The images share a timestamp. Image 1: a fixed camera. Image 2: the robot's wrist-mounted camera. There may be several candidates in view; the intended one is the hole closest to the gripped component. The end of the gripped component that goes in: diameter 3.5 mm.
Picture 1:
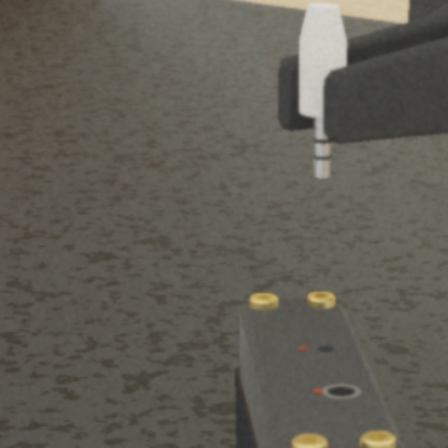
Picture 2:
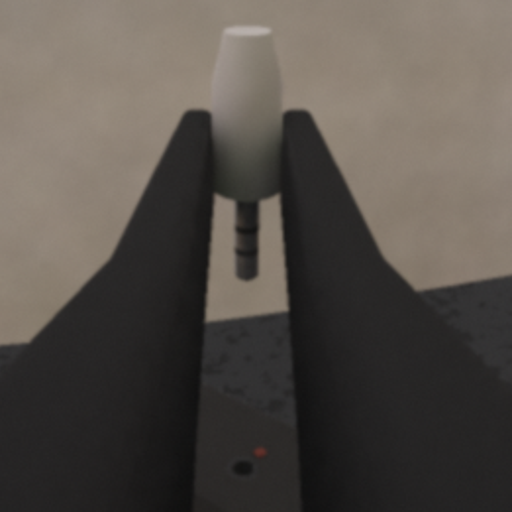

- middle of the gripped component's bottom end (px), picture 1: (322, 178)
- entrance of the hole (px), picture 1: (325, 349)
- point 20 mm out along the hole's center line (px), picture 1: (326, 260)
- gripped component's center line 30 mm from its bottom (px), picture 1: (323, 33)
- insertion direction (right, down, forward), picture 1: [-0.06, 0.93, 0.35]
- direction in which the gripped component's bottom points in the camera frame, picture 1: [-0.05, 0.93, 0.35]
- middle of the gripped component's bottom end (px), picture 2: (246, 276)
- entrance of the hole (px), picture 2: (243, 468)
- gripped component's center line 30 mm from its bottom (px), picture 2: (247, 73)
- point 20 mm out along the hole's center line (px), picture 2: (243, 377)
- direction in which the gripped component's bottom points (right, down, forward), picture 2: [0.00, 0.92, 0.39]
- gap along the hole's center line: 37.7 mm
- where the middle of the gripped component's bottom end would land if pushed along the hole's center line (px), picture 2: (246, 464)
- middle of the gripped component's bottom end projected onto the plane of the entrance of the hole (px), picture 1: (320, 349)

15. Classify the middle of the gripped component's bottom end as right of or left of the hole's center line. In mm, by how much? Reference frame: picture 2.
right, 0.5 mm

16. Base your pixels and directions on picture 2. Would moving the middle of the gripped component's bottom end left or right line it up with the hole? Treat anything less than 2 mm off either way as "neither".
neither

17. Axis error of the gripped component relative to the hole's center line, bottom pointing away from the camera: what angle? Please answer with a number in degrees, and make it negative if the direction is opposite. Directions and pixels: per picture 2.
0

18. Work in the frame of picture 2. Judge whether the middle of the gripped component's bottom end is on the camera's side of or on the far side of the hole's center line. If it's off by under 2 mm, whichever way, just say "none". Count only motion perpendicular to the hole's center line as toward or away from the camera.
none

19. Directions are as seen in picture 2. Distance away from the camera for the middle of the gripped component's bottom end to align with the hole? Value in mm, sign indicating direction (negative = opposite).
-0.8

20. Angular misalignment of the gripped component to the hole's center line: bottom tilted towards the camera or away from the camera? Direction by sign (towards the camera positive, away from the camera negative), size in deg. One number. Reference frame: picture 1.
0
